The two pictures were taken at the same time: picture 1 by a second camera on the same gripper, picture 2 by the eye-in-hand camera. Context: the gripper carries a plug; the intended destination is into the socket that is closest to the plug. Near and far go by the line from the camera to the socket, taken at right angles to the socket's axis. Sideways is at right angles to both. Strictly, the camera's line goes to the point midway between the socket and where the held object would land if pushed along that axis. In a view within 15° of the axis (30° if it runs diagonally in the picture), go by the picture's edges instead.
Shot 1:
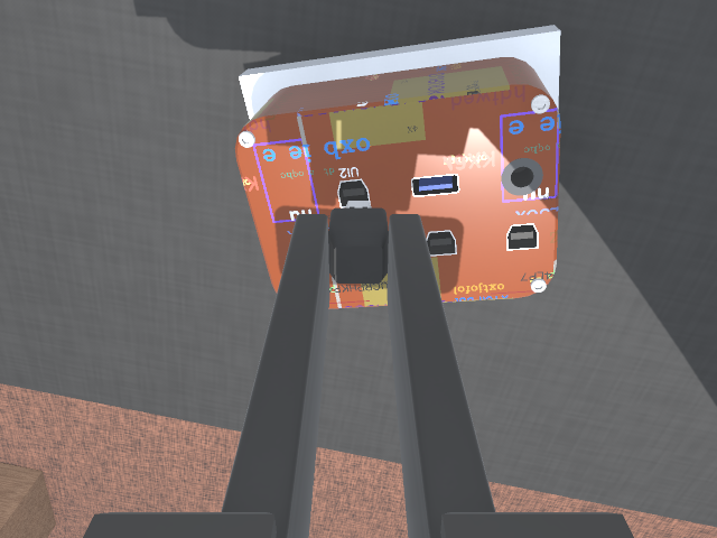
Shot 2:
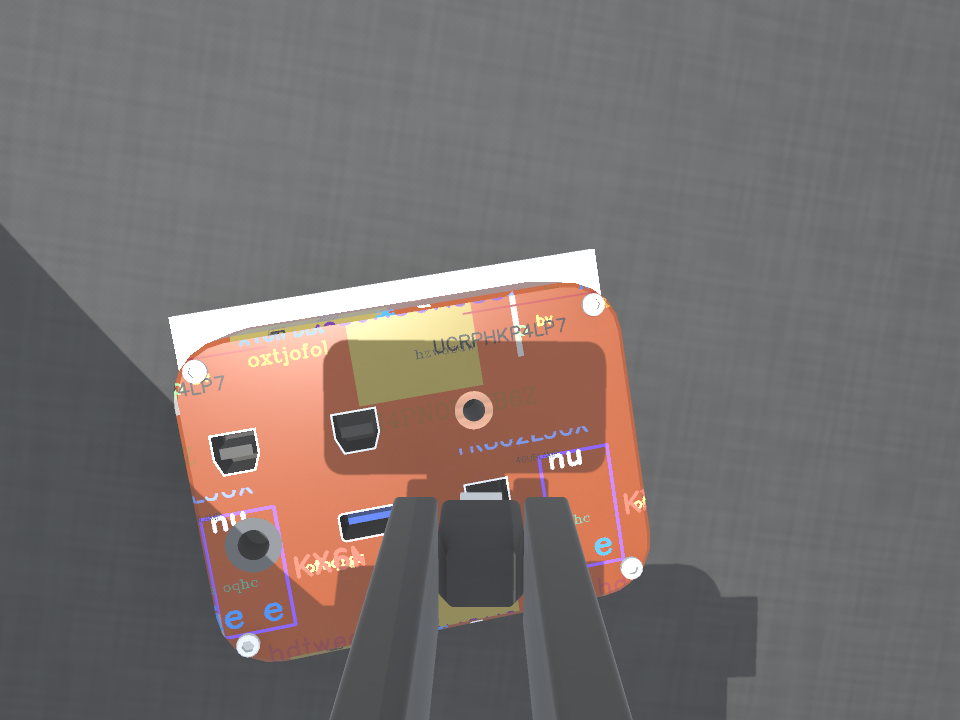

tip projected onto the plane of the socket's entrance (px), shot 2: (474, 496)
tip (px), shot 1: (358, 212)
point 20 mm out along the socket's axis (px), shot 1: (343, 224)
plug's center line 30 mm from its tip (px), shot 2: (480, 573)
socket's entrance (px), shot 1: (353, 193)
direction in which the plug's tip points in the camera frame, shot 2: [0.00, -0.16, 0.99]
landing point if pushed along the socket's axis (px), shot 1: (362, 196)
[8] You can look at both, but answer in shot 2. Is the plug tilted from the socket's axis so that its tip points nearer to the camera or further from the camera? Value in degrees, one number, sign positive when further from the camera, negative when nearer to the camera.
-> -1
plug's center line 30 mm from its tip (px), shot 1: (358, 261)
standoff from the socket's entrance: 10.6 mm
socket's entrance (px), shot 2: (488, 500)
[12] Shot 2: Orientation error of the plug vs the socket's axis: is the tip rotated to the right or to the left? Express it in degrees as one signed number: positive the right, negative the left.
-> 8
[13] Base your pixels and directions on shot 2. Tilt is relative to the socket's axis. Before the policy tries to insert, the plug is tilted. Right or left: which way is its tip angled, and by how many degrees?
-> Right, 8 degrees
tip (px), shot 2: (480, 510)
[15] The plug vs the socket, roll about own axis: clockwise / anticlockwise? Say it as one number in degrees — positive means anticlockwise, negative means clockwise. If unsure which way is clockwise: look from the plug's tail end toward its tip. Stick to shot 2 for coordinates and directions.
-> -9
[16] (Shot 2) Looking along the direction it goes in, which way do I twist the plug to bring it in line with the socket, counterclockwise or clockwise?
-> Twist it 9° counterclockwise.
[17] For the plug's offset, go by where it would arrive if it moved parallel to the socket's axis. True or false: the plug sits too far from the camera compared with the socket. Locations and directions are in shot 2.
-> False
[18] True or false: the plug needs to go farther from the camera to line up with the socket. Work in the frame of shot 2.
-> True
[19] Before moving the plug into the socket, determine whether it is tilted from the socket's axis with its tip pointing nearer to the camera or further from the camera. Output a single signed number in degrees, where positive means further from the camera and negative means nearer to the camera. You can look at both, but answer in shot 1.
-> 6
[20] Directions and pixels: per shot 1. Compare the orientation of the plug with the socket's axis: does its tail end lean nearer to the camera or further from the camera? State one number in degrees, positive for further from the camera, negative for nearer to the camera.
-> -6
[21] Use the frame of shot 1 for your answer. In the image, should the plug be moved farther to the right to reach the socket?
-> No
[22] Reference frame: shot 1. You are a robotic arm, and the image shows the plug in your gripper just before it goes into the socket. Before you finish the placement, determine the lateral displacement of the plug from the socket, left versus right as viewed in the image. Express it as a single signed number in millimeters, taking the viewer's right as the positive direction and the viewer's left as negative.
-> +3.0 mm
